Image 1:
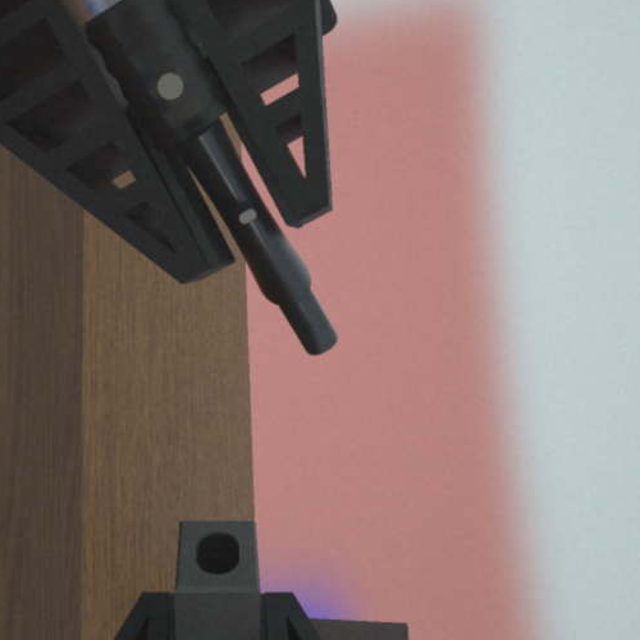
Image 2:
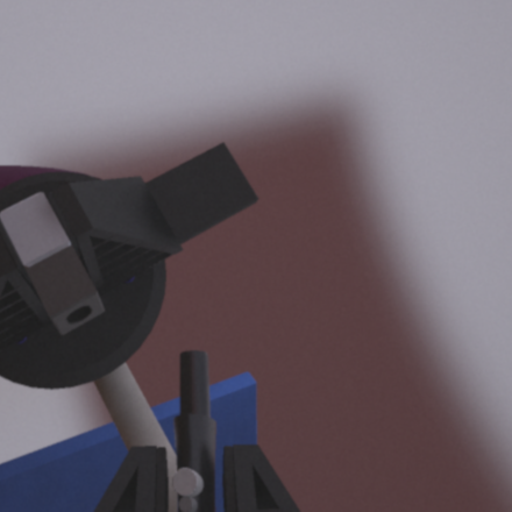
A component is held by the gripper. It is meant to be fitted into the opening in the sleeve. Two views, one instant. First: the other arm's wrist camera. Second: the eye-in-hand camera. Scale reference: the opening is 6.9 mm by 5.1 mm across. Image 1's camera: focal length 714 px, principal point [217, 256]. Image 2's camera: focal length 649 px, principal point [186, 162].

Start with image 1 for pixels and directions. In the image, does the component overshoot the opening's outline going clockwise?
No.

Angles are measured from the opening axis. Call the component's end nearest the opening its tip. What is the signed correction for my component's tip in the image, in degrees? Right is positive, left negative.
-29.7°

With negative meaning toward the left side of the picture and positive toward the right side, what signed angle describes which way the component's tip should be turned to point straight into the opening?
-29.7°

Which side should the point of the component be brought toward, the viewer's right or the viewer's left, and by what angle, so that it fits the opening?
The viewer's left, 29.7°

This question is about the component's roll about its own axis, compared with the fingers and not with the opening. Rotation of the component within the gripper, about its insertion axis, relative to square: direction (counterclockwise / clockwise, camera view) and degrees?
counterclockwise, 7.6°

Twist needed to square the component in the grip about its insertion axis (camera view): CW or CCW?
CW

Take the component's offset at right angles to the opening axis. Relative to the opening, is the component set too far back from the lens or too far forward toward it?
Too far back from the lens, 15.9 mm.

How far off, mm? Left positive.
-12.4 mm

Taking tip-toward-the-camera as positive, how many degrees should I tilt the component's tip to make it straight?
4.4 degrees
